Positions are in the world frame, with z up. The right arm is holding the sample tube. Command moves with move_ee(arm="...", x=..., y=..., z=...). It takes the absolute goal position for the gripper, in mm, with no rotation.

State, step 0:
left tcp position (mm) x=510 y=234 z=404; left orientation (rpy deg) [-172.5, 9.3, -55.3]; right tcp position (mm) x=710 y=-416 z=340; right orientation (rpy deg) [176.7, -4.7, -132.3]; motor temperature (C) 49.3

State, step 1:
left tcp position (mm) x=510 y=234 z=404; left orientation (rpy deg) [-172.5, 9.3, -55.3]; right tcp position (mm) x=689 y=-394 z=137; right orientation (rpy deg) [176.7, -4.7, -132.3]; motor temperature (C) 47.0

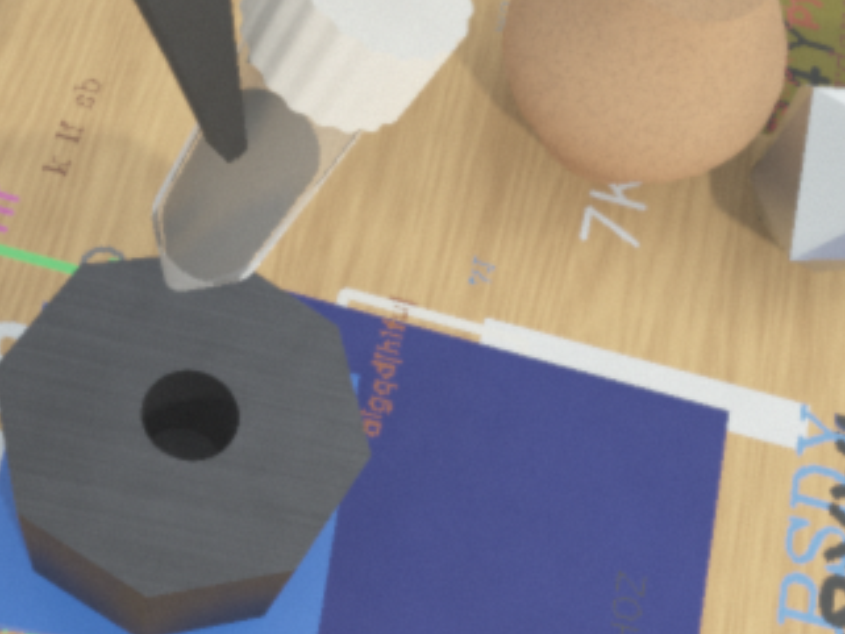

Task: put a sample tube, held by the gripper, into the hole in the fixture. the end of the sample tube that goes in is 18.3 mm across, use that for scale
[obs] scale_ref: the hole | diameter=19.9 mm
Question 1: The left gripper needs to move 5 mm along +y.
move_ee(arm="left", x=510, y=239, z=404)

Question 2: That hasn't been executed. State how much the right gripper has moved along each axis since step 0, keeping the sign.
x=-21 y=22 z=-203
